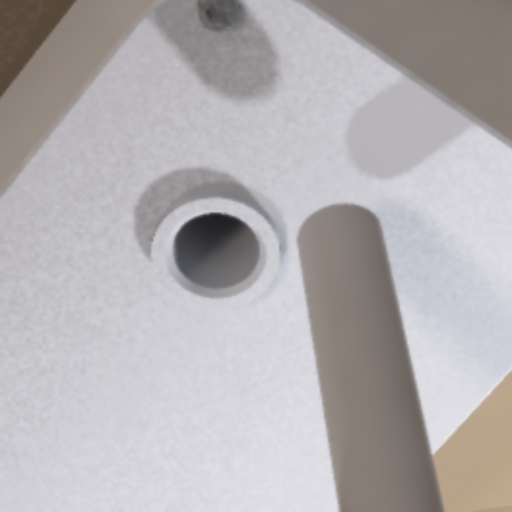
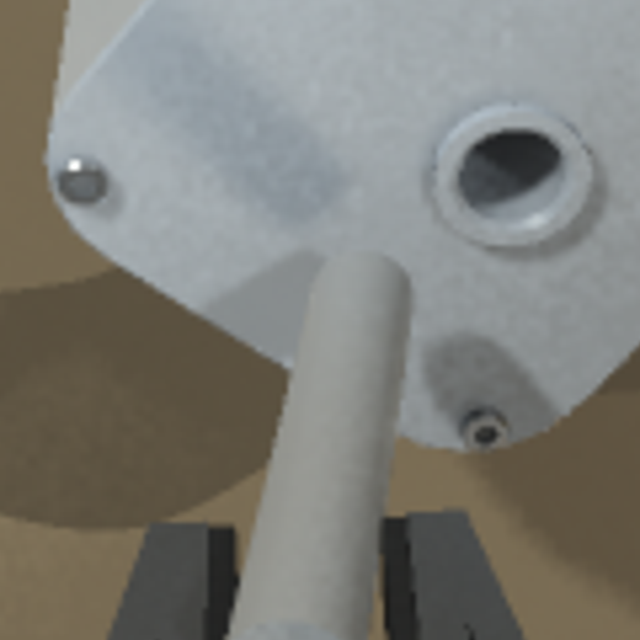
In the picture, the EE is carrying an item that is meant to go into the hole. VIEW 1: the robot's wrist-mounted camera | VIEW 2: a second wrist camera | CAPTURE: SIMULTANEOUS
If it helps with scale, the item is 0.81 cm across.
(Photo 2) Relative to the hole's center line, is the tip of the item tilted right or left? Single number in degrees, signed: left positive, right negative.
-6

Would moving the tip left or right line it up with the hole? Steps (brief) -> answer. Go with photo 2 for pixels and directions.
Tip at (362, 296), hole at (513, 180)
Gap along the axis ≈ 7.1 mm
Pushed straight in, it lands at (358, 248)
Its miss has a component of 163.3 px left
Scale that way ≈ 12.4 px/mm
Offset = 163.3 / 12.4 = 13.2 mm
Final answer: Right

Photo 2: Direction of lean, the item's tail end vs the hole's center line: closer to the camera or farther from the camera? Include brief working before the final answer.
Tip at (362, 296)
30 mm back along its center line: (328, 481)
If it were straight, that would be at (384, 541)
The difference has a component of 61.1 px closer to the camera
At about 11.33 px/mm, that's 61.1 / 11.33 = 5.4 mm
Its tail end leans asin(5.4 / 30) = 10° that way, so its tip points farther from the camera
Final answer: Closer

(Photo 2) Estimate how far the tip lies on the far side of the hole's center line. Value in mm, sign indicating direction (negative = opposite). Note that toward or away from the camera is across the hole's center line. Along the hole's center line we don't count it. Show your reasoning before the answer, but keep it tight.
Photo 2: tip at (362, 296), hole at (513, 180)
Photo 1: tip at (339, 237), hole at (215, 254)
Let g be the gap along the axis, d the offset away from photo 2's camera, and s the offset to the right in photo 2
s ≈ -13.2 mm
In photo 2 it looks 6.5 mm out along the axis: 0.53 g + 0.85 d + 0.06 s = 6.5
In photo 1 it looks -2.9 mm out along the axis: 0.53 g - 0.81 d + 0.25 s = -2.9
Solving: g = 7.1 mm, d = 4.2 mm
Final answer: 4.2
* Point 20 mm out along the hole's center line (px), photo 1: (199, 378)
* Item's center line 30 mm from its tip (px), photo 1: (387, 489)
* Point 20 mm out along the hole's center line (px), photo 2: (543, 320)
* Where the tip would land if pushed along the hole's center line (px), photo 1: (340, 198)
